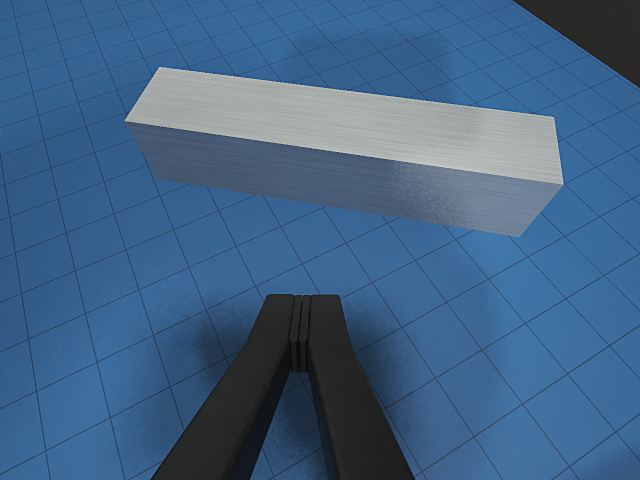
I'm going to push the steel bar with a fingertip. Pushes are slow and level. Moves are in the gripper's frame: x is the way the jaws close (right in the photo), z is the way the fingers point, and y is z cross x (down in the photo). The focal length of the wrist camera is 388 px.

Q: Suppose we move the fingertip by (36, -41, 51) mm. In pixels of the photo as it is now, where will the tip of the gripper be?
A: (399, 150)

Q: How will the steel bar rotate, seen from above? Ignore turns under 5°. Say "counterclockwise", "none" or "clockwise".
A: counterclockwise
